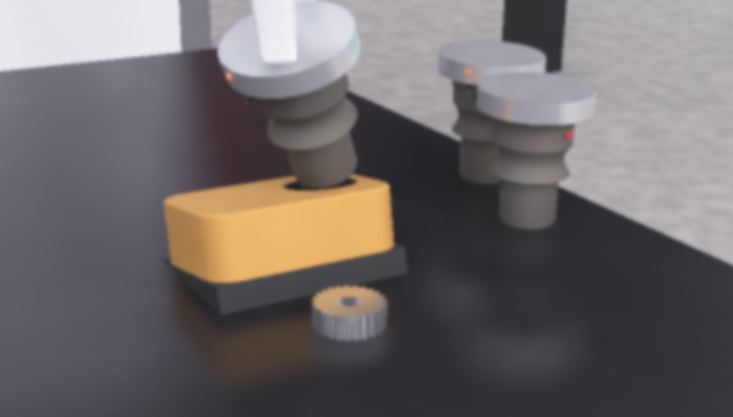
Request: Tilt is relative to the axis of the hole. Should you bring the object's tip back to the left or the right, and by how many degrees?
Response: The left, 9°
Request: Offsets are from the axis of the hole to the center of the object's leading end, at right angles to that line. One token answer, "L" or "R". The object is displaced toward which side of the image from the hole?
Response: R
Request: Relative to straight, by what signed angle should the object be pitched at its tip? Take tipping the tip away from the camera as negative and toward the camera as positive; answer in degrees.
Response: +26°
